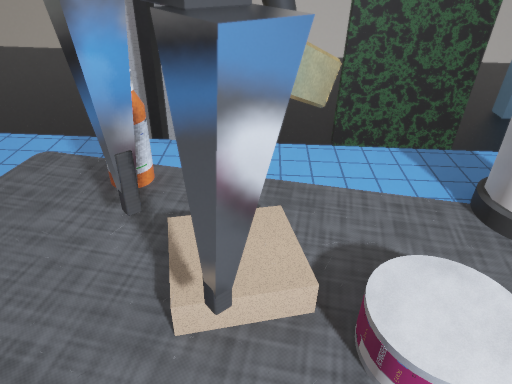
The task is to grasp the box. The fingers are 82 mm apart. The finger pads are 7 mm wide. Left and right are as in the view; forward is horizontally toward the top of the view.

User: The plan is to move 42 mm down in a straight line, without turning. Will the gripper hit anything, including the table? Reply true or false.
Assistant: false
